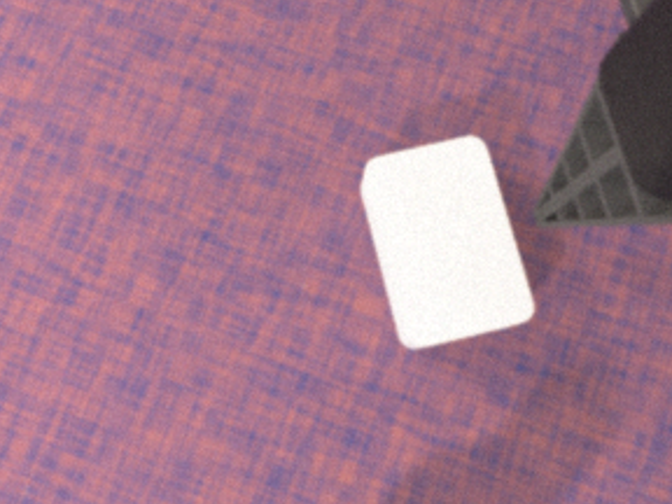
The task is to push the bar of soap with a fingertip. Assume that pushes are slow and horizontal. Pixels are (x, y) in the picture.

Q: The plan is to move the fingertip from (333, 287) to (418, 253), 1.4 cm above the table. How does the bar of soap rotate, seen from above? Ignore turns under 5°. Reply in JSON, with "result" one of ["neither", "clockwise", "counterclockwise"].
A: {"result": "neither"}

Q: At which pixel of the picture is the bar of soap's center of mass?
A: (442, 244)

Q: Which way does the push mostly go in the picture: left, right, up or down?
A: right
